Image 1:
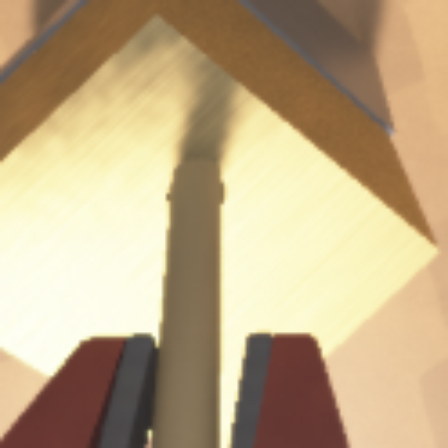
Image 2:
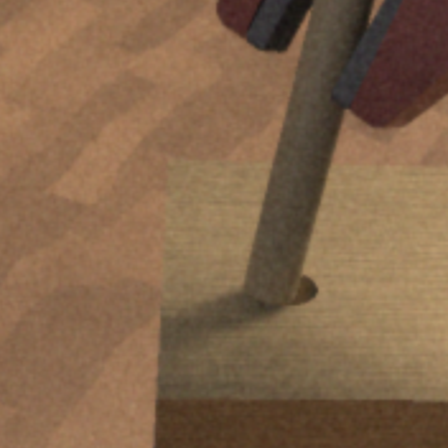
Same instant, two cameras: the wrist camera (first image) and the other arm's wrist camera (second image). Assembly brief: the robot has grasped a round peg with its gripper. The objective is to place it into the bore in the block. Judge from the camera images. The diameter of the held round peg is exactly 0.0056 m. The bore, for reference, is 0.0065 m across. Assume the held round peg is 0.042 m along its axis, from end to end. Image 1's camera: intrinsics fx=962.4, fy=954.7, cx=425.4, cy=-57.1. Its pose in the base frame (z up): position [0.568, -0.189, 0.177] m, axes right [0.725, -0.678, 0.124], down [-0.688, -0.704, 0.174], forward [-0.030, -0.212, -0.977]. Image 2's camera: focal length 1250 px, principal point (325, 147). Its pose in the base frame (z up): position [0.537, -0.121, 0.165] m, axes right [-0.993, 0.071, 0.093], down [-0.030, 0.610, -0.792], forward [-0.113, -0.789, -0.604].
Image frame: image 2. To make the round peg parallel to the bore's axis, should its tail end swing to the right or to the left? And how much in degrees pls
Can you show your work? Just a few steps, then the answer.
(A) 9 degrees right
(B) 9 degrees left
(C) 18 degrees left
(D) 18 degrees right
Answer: Tip at (269, 290)
20 mm back along its center line: (315, 110)
If it were straight, that would be at (281, 114)
The difference has a component of 34.3 px to the right
At about 10.43 px/mm, that's 34.3 / 10.43 = 3.3 mm
Its tail end leans asin(3.3 / 20) = 9° that way, so its tip points to the left
Answer: B
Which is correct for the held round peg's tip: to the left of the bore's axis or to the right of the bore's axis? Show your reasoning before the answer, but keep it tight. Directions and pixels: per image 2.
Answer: Tip at (269, 290), bore at (286, 288)
Gap along the axis ≈ 1.0 mm
Pushed straight in, it lands at (268, 298)
Its miss has a component of 17.4 px to the left
Scale that way ≈ 9.68 px/mm
Offset = 17.4 / 9.68 = 1.8 mm
Answer: left
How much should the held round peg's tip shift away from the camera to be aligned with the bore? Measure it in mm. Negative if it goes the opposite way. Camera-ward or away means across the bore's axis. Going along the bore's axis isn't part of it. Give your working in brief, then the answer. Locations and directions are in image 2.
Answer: Image 2: tip at (269, 290), bore at (286, 288)
Image 1: tip at (197, 178), bore at (196, 195)
Let g be the gap along the axis, d the offset away from image 2's camera, and s the offset to the right in image 2
s ≈ -1.8 mm
In image 2 it looks -0.3 mm out along the axis: 0.83 g + 0.55 d = -0.3
In image 1 it looks 0.1 mm across the axis (right is positive): 0.62 d - 0.79 s = 0.1
Solving: g = 1.1 mm, d = -2.1 mm
Answer: 2.1
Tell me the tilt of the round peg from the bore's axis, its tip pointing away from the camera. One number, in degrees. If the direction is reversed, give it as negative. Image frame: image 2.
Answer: -7
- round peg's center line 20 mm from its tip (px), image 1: (190, 326)
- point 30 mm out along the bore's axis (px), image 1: (205, 388)
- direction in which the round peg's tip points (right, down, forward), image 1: [-0.18, -0.48, 0.86]
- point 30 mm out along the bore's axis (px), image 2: (307, 18)
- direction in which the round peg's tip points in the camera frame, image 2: [-0.24, 0.91, 0.34]
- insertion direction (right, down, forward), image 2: [-0.08, 0.89, 0.45]
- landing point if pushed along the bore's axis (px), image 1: (196, 173)
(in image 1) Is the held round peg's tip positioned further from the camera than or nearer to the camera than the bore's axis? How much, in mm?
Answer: 2.8 mm nearer
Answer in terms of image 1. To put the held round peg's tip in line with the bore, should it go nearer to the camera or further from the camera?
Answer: further
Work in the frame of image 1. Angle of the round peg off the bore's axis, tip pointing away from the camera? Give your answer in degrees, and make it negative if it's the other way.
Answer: -11
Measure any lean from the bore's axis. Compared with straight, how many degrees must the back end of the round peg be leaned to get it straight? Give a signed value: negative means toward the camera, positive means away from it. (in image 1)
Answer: -11°
